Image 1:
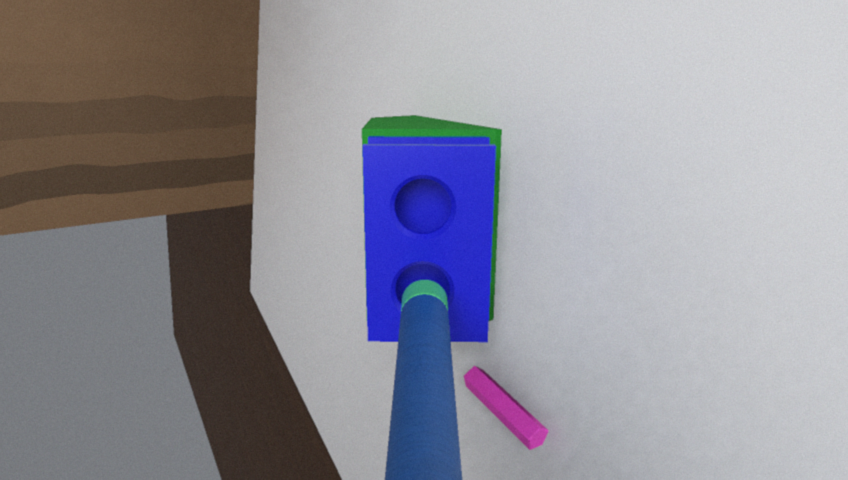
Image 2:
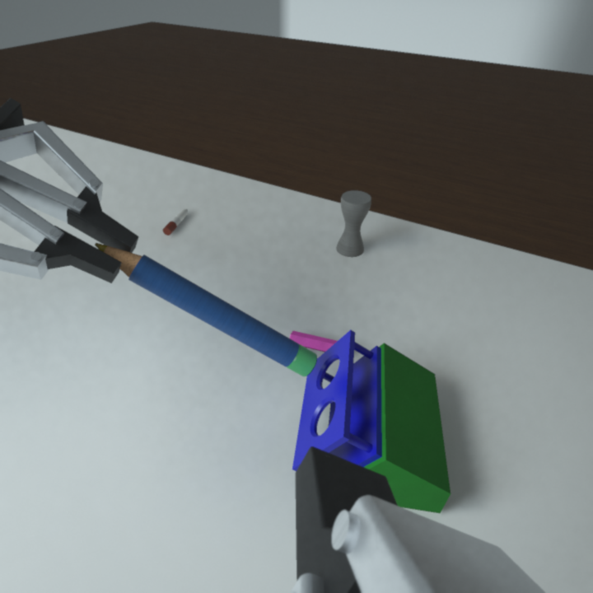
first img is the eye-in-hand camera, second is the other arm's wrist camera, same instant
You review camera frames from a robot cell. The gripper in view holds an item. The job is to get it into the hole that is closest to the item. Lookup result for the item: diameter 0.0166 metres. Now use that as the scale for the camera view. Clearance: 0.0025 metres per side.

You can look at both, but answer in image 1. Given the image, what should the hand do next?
Move the item 1.8 mm away from the viewer. Then guide it straight in.
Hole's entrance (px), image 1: (422,291)
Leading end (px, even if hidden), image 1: (424,299)
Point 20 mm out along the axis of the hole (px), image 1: (422,312)
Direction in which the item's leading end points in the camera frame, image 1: [0.00, -0.30, 0.95]
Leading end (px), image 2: (310,365)
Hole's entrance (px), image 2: (327,371)
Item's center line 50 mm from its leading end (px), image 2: (242,327)
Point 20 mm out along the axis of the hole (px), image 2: (301,357)
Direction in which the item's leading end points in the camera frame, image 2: [0.83, 0.50, 0.26]
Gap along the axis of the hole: 12.6 mm
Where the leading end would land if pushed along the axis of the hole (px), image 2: (326,374)
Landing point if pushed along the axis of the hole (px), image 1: (424,287)
